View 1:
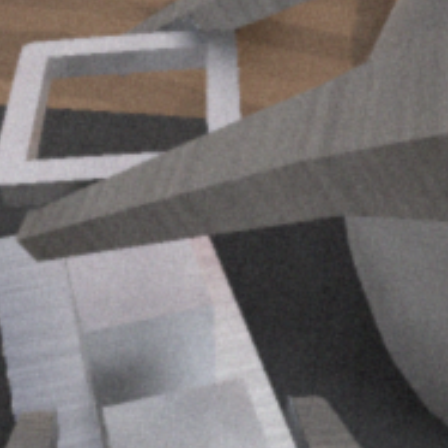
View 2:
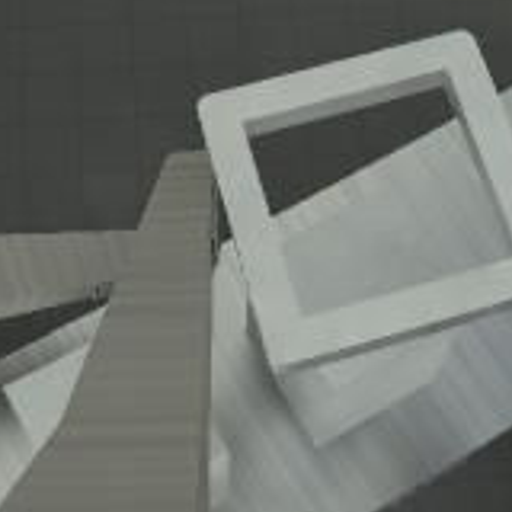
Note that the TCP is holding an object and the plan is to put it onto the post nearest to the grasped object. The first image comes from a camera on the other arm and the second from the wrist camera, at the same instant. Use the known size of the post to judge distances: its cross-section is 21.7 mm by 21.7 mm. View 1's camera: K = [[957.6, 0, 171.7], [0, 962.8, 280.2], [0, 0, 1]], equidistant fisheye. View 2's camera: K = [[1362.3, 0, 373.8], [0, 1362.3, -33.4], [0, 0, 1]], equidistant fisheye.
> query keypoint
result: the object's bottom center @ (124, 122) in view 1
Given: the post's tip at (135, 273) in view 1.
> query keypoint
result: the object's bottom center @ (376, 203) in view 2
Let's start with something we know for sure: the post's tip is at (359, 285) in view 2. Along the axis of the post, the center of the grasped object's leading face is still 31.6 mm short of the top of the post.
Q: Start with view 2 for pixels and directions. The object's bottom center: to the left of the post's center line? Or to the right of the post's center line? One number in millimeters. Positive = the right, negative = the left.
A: -0.6

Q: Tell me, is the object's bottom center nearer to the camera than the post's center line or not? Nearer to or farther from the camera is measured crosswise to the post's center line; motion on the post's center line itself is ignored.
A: Yes

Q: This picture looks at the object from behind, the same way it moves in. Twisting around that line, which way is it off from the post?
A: Clockwise.

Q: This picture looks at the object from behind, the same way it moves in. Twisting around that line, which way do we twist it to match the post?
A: Counterclockwise.

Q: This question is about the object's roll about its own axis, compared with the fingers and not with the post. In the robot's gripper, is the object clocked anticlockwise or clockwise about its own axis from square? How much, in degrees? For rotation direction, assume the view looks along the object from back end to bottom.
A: Anticlockwise, 13°

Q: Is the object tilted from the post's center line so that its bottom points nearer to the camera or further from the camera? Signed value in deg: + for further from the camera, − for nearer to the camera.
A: 0
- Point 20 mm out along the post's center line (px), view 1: (125, 179)
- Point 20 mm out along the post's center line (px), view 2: (374, 231)
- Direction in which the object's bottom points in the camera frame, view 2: [-0.03, 0.56, 0.83]
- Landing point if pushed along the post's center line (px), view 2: (352, 294)
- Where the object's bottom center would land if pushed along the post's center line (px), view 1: (140, 278)
